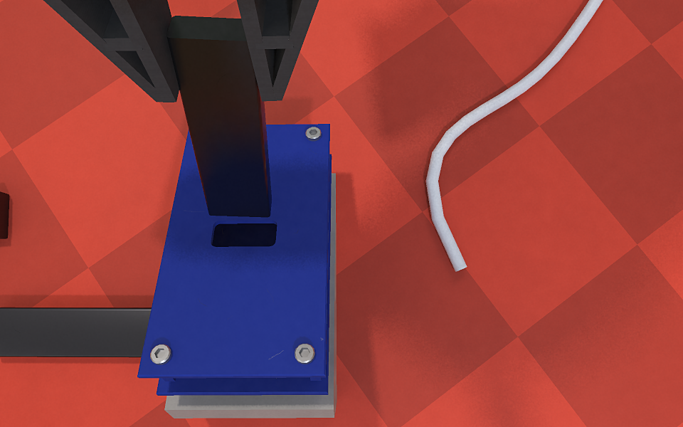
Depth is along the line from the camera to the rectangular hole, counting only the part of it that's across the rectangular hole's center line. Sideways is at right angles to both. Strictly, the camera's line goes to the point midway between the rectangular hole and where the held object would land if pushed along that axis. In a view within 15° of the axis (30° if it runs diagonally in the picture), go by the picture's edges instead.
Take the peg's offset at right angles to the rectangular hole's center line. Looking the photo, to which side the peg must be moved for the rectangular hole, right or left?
Left
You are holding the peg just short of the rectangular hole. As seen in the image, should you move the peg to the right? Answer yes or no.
No
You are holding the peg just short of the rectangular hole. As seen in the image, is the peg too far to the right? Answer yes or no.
Yes
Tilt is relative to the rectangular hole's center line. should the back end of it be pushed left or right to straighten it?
left
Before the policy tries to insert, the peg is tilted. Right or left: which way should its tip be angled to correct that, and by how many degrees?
Right, 5 degrees
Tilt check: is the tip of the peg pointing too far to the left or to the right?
left
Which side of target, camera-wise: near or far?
Far.
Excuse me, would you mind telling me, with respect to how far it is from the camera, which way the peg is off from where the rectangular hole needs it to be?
Too far from the camera
